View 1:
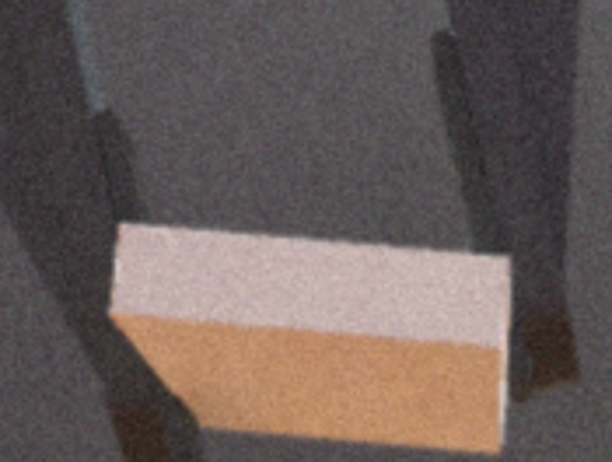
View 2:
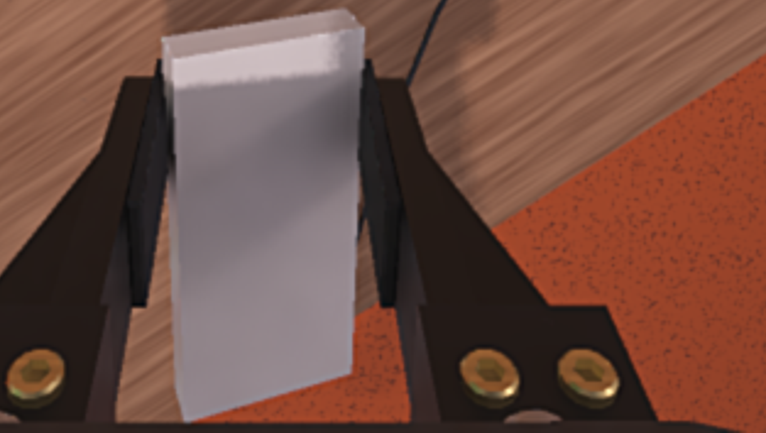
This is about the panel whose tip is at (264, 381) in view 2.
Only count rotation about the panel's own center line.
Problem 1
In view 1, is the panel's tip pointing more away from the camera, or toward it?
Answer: toward
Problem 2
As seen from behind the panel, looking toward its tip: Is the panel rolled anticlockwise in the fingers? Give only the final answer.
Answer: yes
